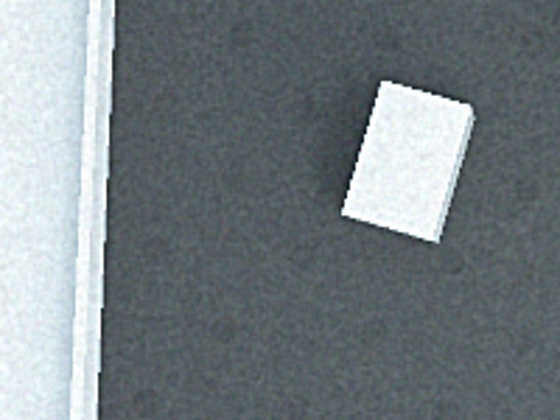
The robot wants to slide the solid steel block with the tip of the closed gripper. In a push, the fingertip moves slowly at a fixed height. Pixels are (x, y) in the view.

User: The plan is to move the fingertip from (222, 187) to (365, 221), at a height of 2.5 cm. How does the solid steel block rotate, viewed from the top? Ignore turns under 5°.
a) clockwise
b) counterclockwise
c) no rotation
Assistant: b
